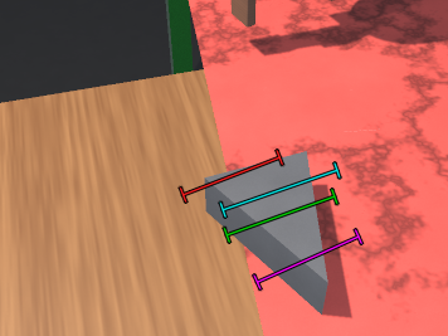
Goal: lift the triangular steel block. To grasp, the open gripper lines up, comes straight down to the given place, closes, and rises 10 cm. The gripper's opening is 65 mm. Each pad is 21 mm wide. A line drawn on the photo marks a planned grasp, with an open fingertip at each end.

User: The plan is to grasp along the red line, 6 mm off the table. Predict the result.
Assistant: The fingers miss it, and close on air.
